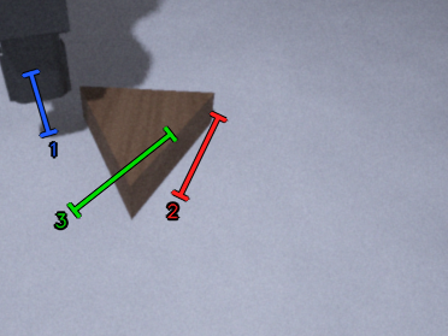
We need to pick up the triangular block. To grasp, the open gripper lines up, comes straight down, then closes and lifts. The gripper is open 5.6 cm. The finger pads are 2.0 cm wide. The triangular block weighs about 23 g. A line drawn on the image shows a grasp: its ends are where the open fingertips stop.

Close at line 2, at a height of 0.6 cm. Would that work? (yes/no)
no
